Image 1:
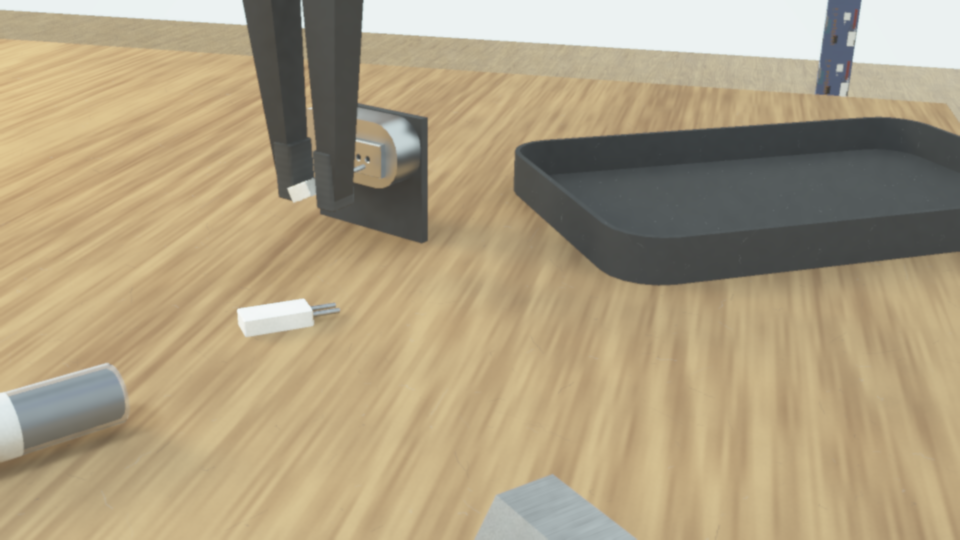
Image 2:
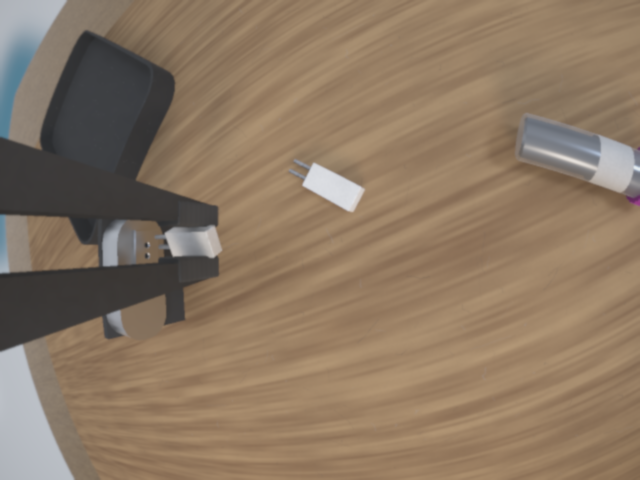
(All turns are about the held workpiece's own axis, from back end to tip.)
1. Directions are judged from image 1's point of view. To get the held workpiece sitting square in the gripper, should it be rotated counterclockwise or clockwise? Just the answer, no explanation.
Clockwise
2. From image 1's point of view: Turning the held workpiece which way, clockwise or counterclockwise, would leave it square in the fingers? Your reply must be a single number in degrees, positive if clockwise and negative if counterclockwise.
26
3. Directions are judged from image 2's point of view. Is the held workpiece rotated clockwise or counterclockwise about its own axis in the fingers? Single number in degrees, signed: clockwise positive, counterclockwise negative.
-26
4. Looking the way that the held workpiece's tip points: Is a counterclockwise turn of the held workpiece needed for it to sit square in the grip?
No
